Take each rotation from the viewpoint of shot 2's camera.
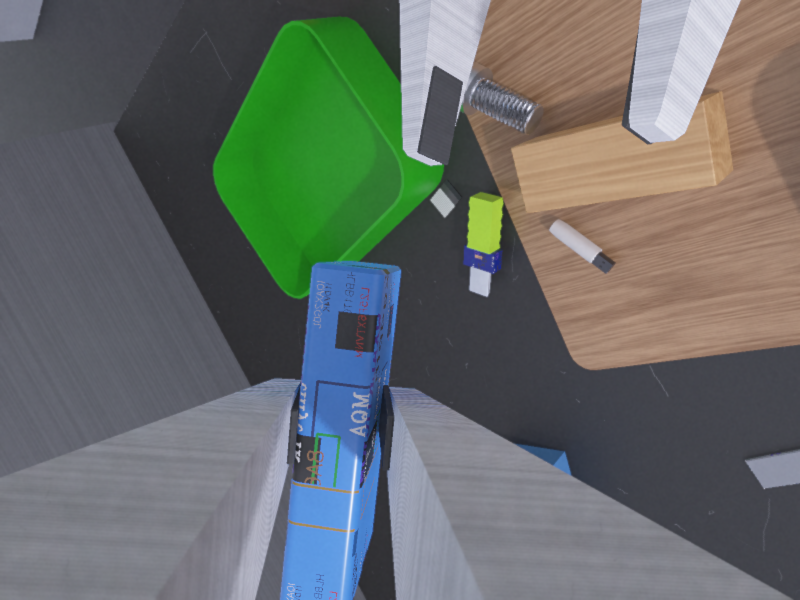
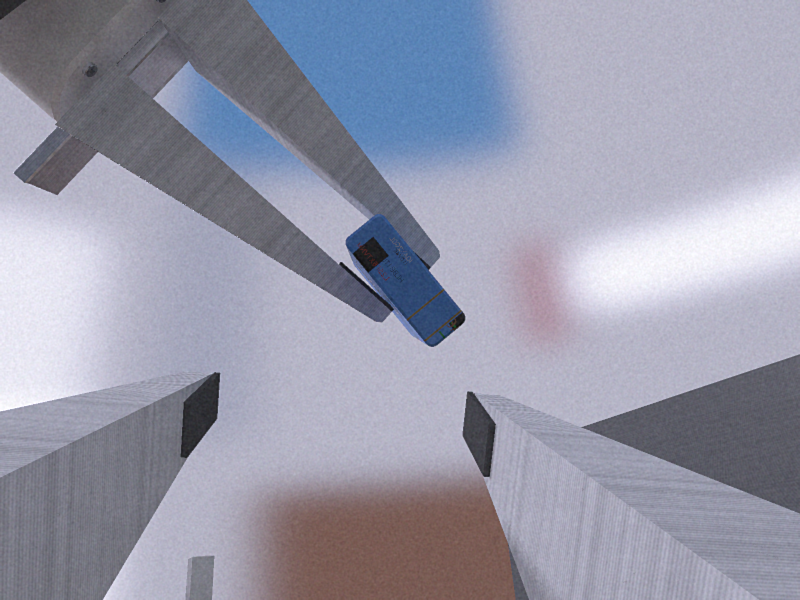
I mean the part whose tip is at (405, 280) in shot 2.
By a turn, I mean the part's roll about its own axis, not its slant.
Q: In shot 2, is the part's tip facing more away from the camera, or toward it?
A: toward

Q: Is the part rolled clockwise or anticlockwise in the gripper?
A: clockwise

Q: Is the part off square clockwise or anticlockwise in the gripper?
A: clockwise
